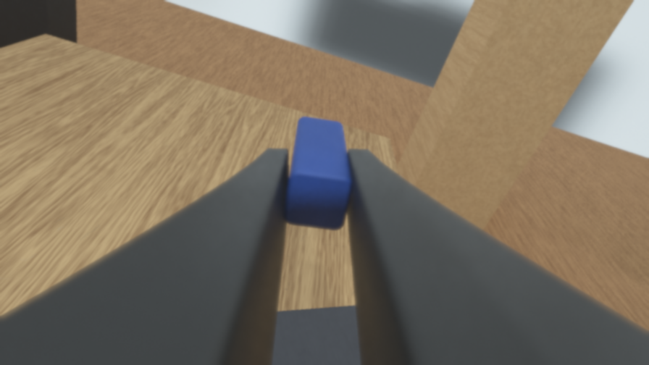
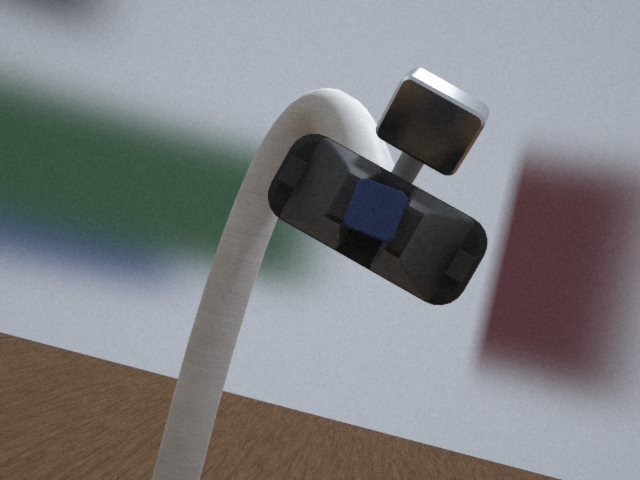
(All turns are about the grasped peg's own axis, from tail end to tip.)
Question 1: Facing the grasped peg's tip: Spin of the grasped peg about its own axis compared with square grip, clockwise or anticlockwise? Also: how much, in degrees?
Anticlockwise, 9°
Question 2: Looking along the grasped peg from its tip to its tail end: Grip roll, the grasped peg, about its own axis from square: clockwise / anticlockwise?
Anticlockwise
